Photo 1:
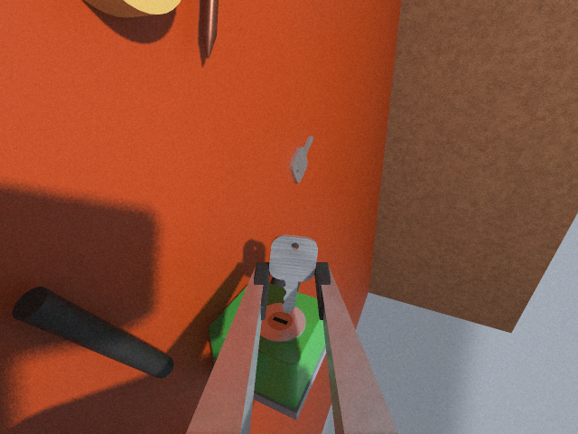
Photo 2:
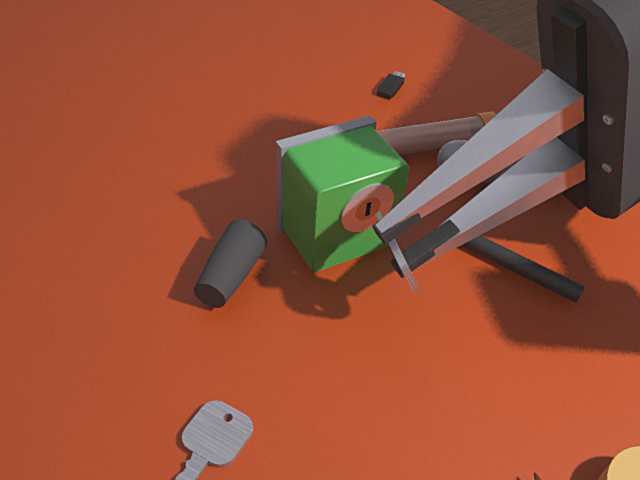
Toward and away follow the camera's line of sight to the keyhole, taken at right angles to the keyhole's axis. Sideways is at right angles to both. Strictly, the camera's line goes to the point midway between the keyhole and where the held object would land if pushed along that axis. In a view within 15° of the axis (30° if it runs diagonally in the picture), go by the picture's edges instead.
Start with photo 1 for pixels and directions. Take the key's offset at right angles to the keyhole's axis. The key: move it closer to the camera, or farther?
Farther
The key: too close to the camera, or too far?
Too close
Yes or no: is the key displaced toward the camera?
Yes
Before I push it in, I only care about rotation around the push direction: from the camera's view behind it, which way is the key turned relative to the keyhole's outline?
Counterclockwise
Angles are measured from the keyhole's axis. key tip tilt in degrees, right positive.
-7.1
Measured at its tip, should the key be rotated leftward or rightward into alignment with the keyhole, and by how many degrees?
Rightward, 7.1°
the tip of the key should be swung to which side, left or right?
right
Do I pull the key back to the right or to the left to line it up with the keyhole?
left
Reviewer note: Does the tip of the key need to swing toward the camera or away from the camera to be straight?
The tip needs to swing 10.7° away from the camera.
